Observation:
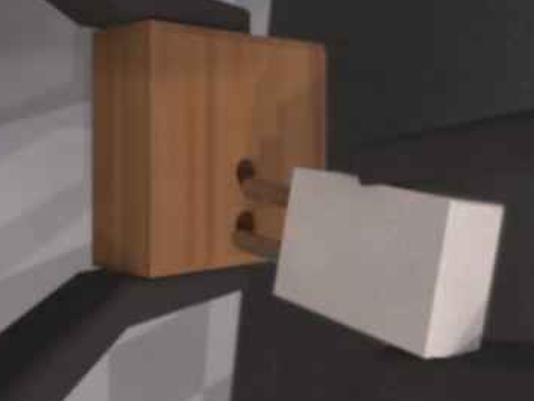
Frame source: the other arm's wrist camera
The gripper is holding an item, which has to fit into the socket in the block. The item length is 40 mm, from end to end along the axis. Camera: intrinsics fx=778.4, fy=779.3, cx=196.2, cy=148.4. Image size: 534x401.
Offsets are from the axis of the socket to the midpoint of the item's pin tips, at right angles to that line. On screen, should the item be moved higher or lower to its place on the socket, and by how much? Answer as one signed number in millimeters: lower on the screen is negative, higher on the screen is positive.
+2.3 mm

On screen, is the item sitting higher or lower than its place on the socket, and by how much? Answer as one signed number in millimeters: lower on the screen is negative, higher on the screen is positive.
-2.3 mm

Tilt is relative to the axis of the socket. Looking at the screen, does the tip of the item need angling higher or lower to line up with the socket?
Lower

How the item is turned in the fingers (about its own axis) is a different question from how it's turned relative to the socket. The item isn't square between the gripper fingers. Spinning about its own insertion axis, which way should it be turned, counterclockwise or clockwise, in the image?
counterclockwise

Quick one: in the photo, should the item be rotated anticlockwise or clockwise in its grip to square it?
It should be rotated anticlockwise in its grip.

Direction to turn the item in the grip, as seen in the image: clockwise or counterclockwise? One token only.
counterclockwise

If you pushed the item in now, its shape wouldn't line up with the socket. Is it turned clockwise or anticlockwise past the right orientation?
It's turned clockwise past it.

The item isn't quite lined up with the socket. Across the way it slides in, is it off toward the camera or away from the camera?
toward

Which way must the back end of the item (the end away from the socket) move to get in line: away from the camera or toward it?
Away from the camera

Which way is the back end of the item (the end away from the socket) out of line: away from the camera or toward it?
Toward it
